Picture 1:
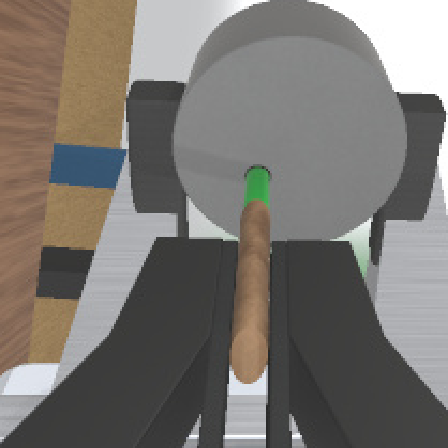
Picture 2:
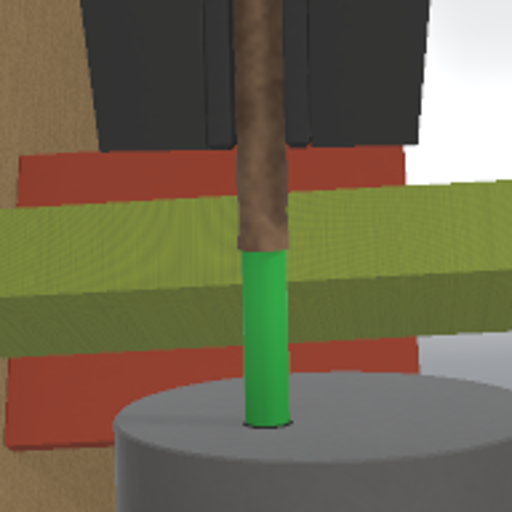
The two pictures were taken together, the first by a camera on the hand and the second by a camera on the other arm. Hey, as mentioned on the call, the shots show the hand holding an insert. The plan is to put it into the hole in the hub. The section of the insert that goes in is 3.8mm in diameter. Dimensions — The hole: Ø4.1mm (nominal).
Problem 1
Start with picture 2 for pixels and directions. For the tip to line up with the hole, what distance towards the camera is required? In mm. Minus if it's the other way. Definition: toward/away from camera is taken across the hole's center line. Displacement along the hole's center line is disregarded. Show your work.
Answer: Picture 2: tip at x=267, y=421, hole at x=267, y=423
Picture 1: tip at x=257, y=177, hole at x=257, y=176
Let g be the gap along the axis, d the offset away from picture 2's camera, and s the offset to the right in picture 2
s ≈ 0.0 mm
In picture 2 it looks 0.1 mm out along the axis: 0.98 g + 0.21 d = 0.1
In picture 1 it looks 0.1 mm out along the axis: 0.46 g - 0.89 d - 0.04 s = 0.1
Solving: g = 0.1 mm, d = -0.1 mm
Final answer: -0.1
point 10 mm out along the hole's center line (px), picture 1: x=256, y=208
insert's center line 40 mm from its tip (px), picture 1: x=249, y=346
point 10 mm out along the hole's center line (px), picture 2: x=265, y=304
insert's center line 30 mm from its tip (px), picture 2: x=259, y=63
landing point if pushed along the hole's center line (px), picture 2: x=267, y=423
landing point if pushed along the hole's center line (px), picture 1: x=257, y=176
